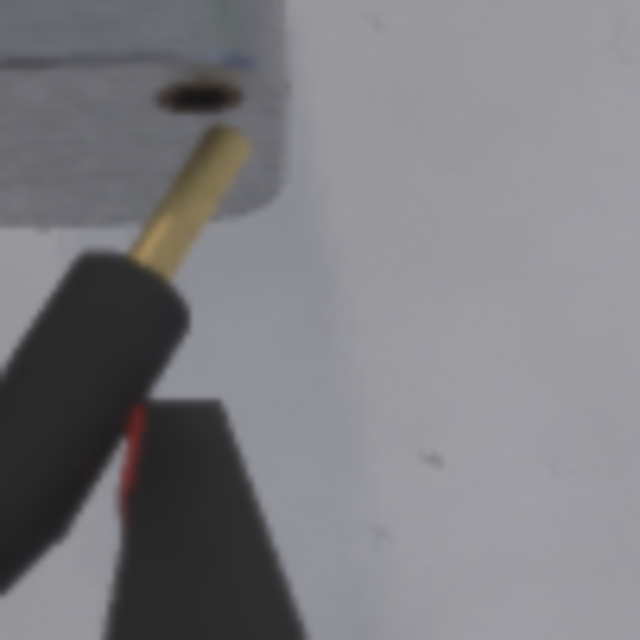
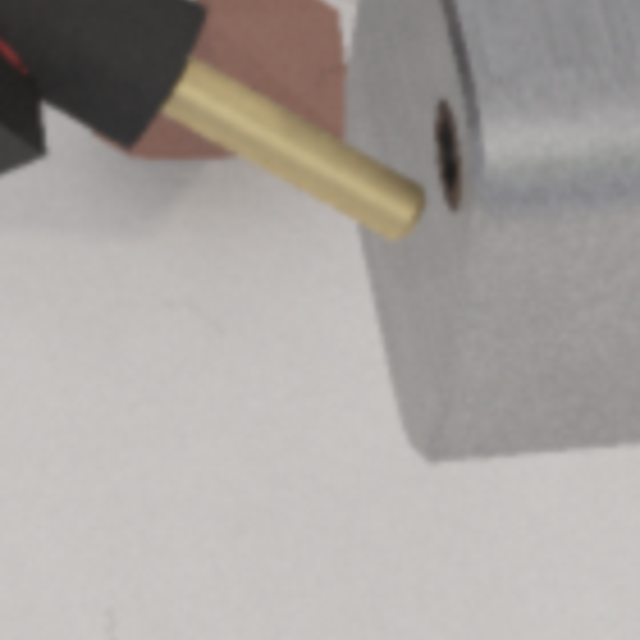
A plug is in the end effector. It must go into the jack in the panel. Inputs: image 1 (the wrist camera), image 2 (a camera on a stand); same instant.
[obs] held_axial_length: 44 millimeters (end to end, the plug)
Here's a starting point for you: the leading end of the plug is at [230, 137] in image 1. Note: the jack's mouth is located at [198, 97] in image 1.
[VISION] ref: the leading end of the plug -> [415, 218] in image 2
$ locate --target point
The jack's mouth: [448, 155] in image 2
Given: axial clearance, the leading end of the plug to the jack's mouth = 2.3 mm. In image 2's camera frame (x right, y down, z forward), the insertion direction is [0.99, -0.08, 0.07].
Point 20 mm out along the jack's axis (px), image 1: [208, 338]
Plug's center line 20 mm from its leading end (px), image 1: [118, 316]
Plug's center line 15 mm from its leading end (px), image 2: [208, 101]
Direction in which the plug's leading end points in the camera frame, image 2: [0.87, 0.49, 0.01]
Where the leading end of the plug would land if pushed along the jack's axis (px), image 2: [450, 215]
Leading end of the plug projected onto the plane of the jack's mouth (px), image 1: [229, 111]
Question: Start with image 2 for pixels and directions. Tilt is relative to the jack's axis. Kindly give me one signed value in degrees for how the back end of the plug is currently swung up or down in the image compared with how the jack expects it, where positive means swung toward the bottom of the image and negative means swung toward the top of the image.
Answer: -34°
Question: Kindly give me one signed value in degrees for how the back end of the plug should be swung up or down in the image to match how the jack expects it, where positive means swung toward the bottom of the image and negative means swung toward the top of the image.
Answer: +34°
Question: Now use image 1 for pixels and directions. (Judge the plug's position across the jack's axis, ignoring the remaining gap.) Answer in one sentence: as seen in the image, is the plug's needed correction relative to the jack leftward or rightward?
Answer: Its needed correction is leftward.
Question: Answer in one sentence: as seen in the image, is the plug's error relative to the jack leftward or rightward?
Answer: Its error is rightward.
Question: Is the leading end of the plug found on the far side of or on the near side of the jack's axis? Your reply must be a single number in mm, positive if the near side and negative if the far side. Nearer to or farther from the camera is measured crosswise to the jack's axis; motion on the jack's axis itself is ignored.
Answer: -3.1
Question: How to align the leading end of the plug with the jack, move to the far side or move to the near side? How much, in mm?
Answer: 3.1 mm to the near side
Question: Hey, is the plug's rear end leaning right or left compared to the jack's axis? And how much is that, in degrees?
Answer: 27° left
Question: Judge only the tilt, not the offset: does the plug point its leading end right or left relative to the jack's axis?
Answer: Right
